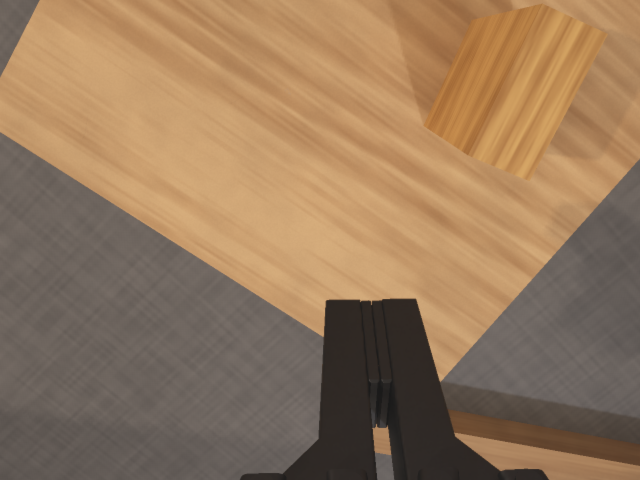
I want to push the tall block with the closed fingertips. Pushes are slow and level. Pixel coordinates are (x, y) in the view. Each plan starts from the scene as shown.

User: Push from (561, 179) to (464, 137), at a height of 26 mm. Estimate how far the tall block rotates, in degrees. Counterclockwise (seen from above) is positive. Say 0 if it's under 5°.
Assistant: -35

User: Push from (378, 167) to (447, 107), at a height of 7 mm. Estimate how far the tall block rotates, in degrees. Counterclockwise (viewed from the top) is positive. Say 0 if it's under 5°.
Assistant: 0
